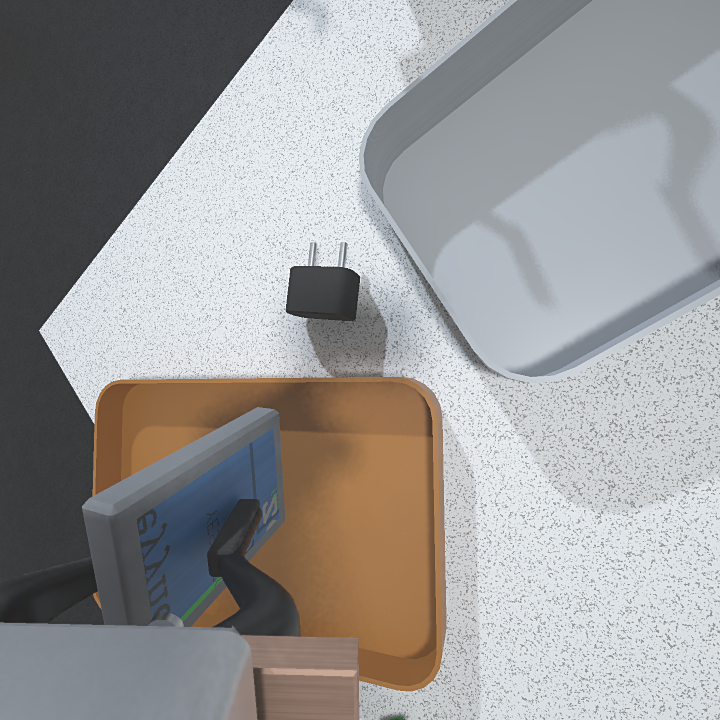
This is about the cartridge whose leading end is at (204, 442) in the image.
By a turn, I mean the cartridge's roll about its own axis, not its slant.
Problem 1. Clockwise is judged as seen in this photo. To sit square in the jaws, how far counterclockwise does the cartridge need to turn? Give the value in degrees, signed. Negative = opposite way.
18
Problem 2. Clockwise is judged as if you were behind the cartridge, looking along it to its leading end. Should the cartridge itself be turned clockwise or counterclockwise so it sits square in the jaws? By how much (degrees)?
Clockwise, 18°
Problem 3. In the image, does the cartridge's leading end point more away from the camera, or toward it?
Toward
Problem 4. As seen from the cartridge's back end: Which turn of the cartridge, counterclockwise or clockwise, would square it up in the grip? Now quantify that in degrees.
Clockwise, 18°
